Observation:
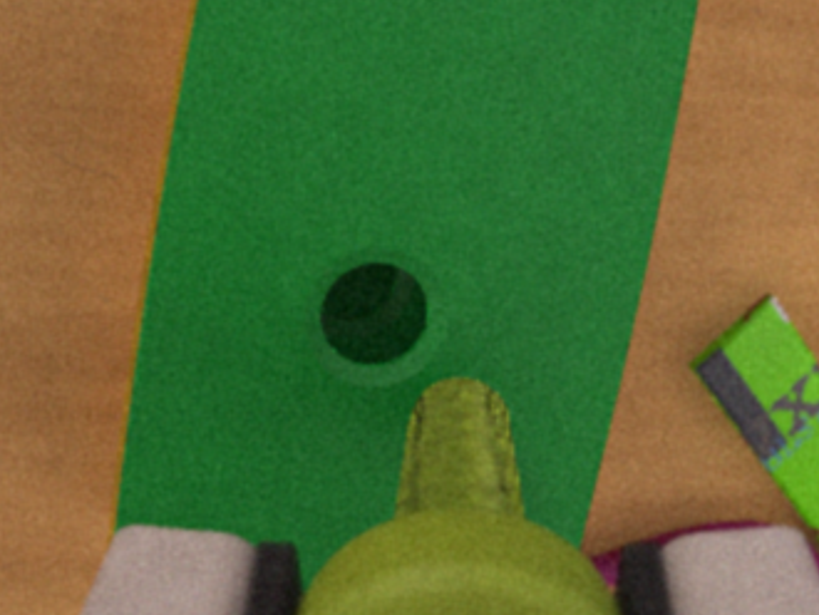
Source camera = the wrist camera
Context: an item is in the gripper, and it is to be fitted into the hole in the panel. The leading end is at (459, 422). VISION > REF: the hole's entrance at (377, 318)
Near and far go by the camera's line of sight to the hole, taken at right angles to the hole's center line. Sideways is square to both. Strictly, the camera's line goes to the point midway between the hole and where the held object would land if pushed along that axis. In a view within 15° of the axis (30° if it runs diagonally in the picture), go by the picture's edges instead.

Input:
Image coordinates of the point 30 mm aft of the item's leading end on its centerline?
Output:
(459, 547)
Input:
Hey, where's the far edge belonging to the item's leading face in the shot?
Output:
(482, 460)
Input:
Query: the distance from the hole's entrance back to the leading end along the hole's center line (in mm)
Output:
4.2 mm
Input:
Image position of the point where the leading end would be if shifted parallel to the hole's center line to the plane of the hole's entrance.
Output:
(449, 407)
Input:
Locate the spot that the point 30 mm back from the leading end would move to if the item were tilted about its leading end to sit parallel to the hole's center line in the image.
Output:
(558, 566)
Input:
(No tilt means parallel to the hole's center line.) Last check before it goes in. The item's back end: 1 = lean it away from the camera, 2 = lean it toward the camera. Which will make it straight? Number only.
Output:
1
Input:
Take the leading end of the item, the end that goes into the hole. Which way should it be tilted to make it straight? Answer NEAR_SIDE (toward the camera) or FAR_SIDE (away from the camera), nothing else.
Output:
NEAR_SIDE
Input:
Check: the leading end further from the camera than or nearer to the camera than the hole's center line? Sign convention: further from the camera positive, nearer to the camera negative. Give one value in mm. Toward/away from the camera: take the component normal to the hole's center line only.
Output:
+12.6
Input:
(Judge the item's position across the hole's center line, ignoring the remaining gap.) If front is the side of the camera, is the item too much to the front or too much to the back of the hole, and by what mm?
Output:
Too much to the back, 12.6 mm.
